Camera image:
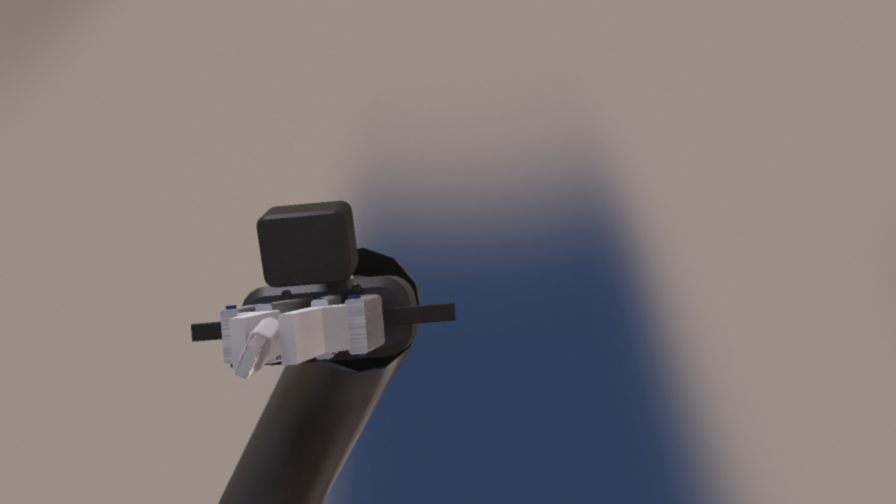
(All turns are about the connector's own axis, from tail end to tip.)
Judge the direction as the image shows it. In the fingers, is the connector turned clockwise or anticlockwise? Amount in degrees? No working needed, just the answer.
clockwise, 31 degrees
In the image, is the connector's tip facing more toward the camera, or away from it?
toward
